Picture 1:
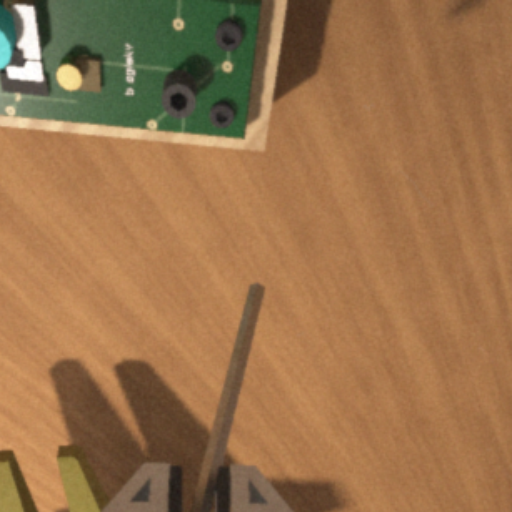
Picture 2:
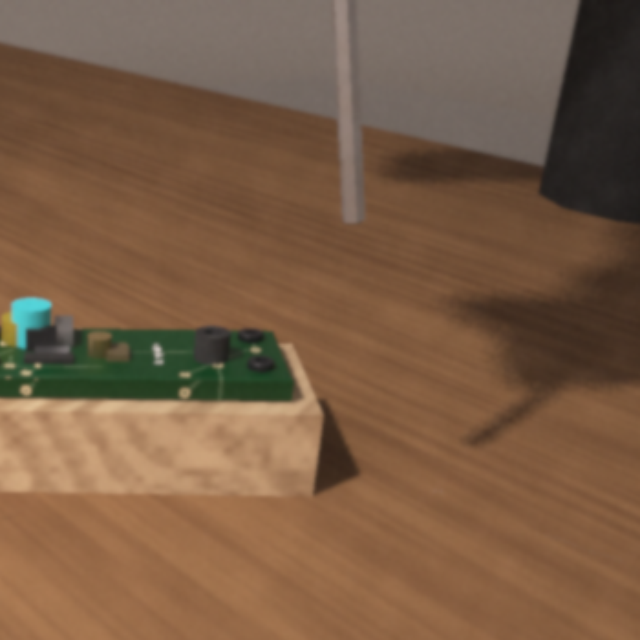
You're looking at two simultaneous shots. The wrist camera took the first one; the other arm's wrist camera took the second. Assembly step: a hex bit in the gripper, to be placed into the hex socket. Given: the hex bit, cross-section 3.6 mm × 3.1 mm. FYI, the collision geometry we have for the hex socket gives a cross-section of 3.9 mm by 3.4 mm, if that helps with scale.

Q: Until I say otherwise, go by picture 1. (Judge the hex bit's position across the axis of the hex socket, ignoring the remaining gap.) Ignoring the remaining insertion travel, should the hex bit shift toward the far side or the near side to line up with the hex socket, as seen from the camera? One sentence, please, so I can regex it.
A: It should shift toward the near side.

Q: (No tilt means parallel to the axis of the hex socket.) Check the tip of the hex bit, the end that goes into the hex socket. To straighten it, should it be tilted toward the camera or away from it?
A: Toward the camera

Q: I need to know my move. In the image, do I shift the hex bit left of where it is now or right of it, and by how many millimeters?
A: Left of it, 17.2 mm

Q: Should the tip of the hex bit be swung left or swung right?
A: It should be swung left.

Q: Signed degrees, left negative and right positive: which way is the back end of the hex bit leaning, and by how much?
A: -10°
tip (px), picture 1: (257, 288)
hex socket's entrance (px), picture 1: (178, 101)
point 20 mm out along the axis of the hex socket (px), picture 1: (172, 163)
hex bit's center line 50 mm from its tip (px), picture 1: (207, 485)
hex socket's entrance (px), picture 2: (213, 331)
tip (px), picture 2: (353, 221)
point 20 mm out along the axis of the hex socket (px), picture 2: (221, 226)
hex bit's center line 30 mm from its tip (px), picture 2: (344, 20)
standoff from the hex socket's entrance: 26.9 mm
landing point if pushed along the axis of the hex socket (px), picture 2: (332, 377)
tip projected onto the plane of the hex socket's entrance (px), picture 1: (256, 205)

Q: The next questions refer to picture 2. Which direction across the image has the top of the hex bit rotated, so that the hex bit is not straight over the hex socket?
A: Left

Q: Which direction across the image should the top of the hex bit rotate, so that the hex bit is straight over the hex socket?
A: Right
